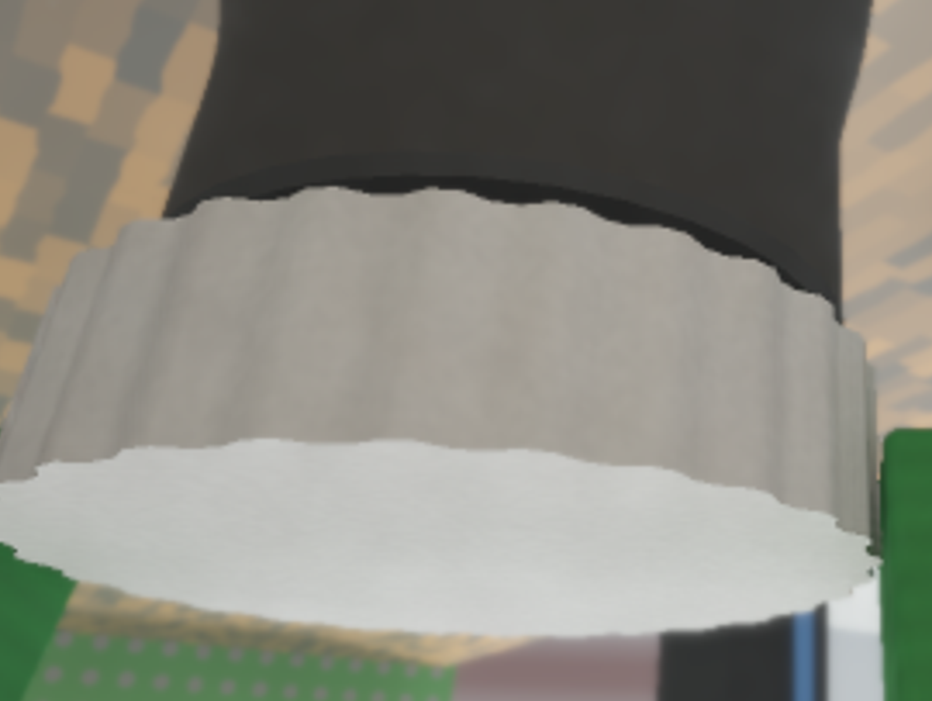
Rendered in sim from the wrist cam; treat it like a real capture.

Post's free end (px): (514, 342)
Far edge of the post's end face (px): (498, 440)
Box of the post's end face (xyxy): [163, 176, 827, 442]

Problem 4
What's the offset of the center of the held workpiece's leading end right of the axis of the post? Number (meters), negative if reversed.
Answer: -0.0009
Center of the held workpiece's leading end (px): (494, 382)
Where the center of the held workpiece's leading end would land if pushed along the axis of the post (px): (501, 339)
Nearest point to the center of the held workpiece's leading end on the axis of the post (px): (508, 385)
